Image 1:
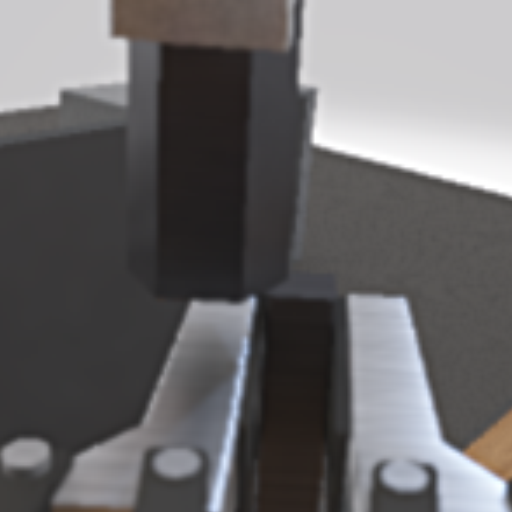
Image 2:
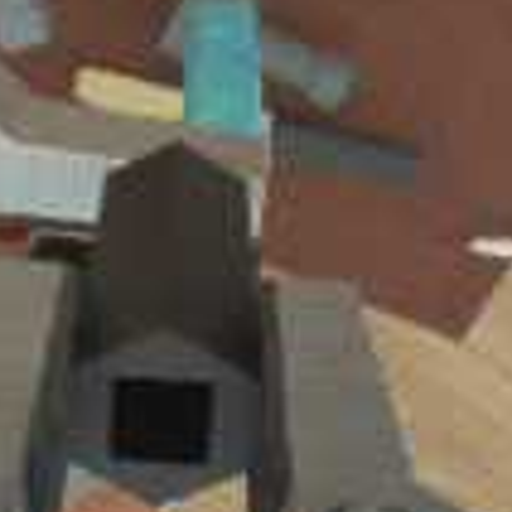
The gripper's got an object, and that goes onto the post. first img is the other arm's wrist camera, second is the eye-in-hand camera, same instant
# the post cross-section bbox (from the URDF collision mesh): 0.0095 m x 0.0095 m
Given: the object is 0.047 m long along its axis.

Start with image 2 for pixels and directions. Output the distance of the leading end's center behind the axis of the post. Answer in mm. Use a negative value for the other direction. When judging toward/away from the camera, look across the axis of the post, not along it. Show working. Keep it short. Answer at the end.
Image 2: leading end at (174, 214), post at (222, 292)
Image 1: leading end at (207, 276), post at (302, 284)
Let g be the gap along the axis, d the offset away from image 2's camera, and s the offset to the right in image 2
s ≈ -6.5 mm
In image 2 it looks -10.0 mm out along the axis: 0.47 g + 0.88 d + 0.03 s = -10.0
In image 1 it looks 0.2 mm out along the axis: 0.93 g + 0.02 d + 0.36 s = 0.2
Solving: g = 3.0 mm, d = -12.7 mm
Final answer: -12.7
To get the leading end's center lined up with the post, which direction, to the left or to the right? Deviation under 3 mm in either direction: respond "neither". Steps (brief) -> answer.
Leading end at (174, 214), post at (222, 292)
Gap along the axis ≈ 3.0 mm
Pushed straight on, it lands at (175, 204)
Its miss has a component of 49.3 px to the left
Scale that way ≈ 7.56 px/mm
Offset = 49.3 / 7.56 = 6.5 mm
Final answer: Right
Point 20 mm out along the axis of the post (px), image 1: (311, 141)
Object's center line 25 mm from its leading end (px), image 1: (213, 83)
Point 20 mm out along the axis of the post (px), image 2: (222, 370)
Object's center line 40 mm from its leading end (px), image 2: (163, 380)
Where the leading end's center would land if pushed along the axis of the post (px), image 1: (207, 297)
